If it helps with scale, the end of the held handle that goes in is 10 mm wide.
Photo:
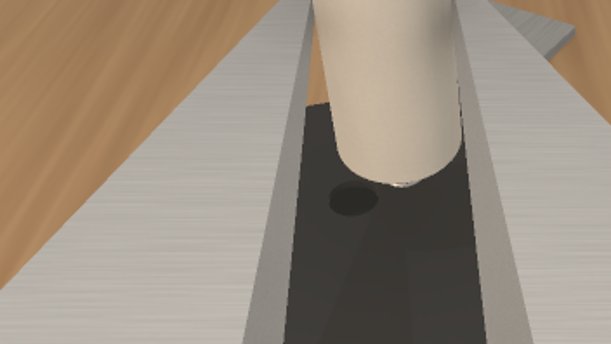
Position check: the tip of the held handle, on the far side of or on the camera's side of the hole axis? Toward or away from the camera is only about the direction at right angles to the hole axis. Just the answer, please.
camera's side
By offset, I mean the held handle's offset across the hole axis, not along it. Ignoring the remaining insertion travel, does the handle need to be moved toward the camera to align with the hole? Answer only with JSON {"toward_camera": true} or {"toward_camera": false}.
{"toward_camera": false}
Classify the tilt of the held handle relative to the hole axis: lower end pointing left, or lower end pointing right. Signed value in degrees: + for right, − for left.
2.1
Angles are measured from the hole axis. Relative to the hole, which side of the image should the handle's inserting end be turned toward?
Left
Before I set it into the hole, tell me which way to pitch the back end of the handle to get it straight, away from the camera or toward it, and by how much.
Away from the camera by 5.6°
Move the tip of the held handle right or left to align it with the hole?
left
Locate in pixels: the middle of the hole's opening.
[353, 197]
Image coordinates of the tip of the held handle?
[403, 170]
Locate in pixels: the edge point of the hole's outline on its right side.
[378, 195]
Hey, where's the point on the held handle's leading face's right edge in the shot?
[425, 167]
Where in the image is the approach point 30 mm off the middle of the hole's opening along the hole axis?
[340, 89]
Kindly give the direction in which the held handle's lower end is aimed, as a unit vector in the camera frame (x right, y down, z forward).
[0.10, 0.80, 0.59]
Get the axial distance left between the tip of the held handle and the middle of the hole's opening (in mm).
12.1
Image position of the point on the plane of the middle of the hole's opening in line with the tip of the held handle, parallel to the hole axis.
[406, 213]
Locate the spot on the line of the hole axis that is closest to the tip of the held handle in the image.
[348, 156]
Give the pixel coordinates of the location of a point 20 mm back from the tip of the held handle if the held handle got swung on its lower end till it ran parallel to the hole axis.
[397, 93]
